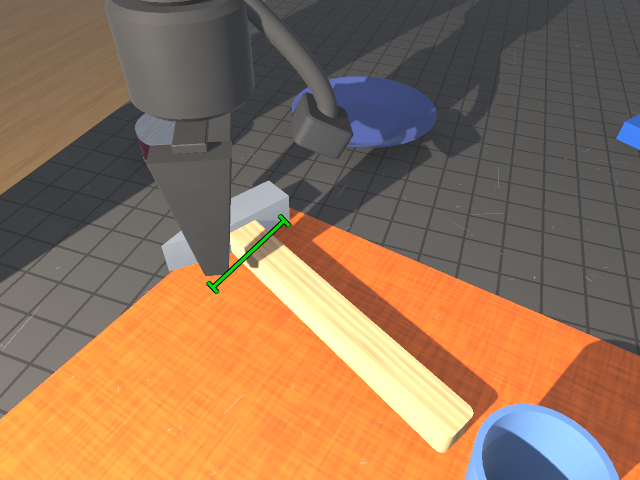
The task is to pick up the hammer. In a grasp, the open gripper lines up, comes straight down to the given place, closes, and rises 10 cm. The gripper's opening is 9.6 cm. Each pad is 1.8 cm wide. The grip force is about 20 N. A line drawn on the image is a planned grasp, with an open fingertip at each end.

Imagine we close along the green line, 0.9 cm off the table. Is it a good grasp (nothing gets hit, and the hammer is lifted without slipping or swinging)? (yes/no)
no

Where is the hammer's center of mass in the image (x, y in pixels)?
(246, 231)
